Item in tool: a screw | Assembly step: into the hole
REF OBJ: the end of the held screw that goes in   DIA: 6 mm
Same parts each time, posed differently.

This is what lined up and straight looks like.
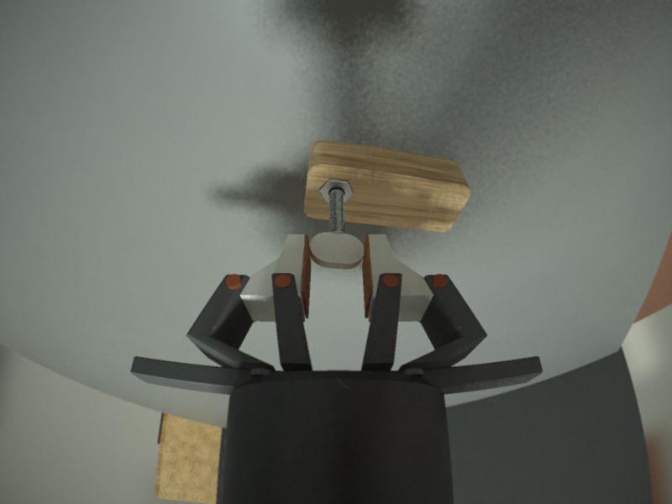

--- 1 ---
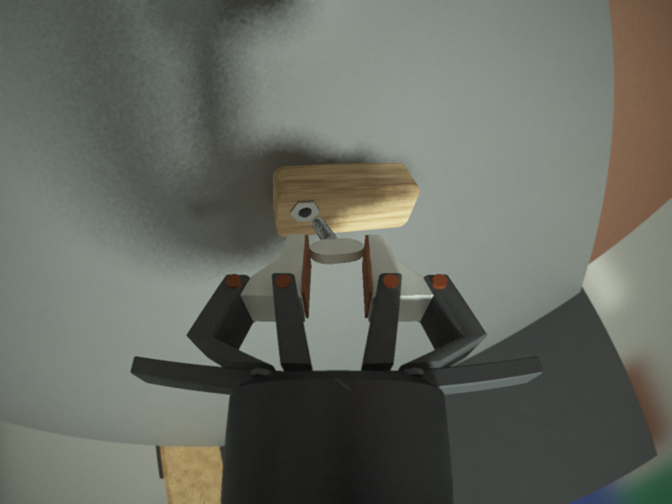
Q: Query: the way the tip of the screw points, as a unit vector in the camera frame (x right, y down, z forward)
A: [-0.27, -0.40, 0.87]

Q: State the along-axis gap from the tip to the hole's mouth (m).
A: 0.012

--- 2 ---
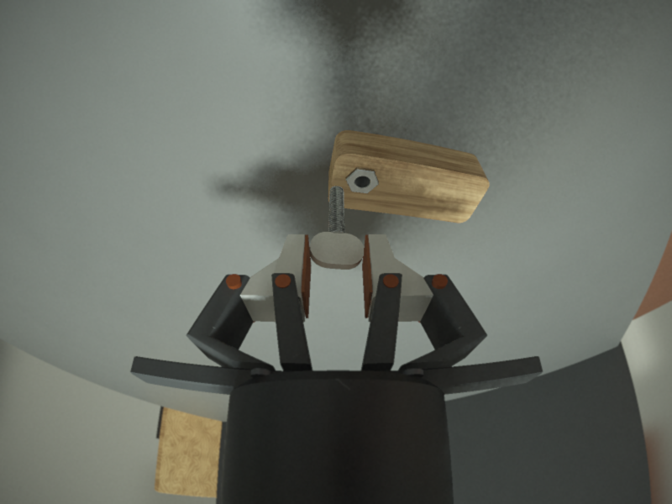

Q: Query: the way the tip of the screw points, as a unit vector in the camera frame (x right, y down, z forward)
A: [0.00, -0.83, 0.56]

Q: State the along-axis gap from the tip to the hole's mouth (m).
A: 0.006

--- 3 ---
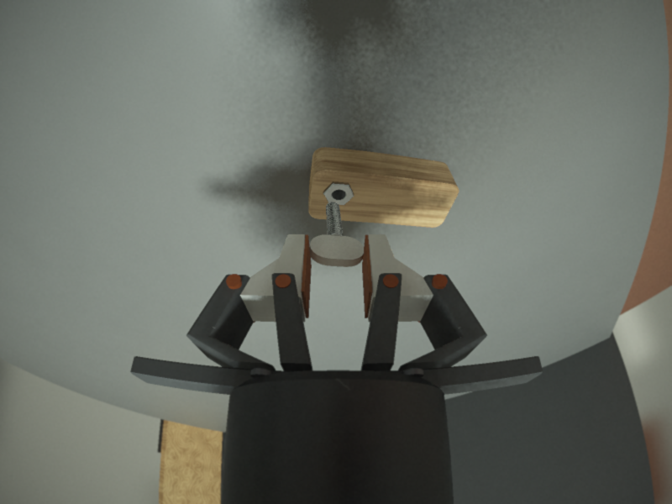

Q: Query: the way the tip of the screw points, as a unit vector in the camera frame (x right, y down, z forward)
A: [-0.06, -0.63, 0.78]

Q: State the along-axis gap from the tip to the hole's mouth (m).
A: 0.012

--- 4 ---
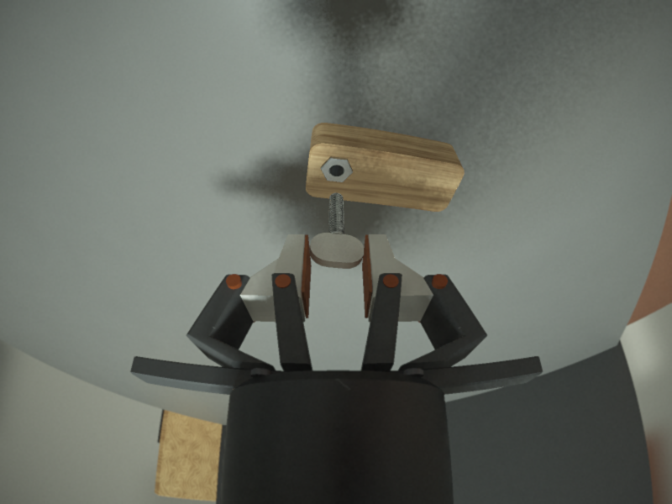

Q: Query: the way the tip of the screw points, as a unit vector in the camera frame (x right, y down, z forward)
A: [-0.01, -0.74, 0.67]

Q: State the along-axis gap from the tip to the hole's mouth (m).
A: 0.014
